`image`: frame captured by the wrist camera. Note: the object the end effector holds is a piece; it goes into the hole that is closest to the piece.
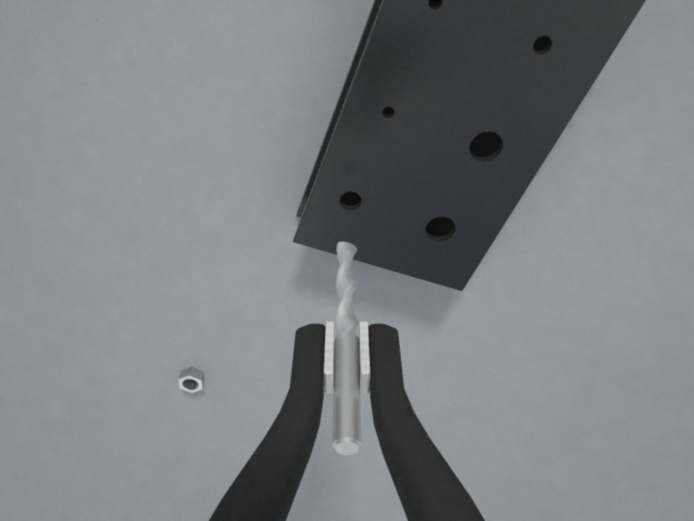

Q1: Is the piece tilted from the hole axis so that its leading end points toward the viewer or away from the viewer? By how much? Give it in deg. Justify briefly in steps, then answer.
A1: Leading end at (346, 246)
50 mm back along its center line: (346, 396)
If it were straight, that would be at (346, 391)
The difference has a component of 5.1 px away from the viewer
At about 3.26 px/mm, that's 5.1 / 3.26 = 1.6 mm
Its tail end leans asin(1.6 / 50) = 2° that way, so its leading end points toward the viewer
Final answer: toward, 2°
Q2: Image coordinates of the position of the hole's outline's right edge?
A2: (361, 201)
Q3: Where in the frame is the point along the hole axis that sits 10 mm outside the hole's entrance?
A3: (350, 219)
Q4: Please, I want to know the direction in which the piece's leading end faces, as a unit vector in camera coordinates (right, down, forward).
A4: [0.00, -0.62, 0.78]
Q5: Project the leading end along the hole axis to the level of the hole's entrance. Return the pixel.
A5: (346, 202)
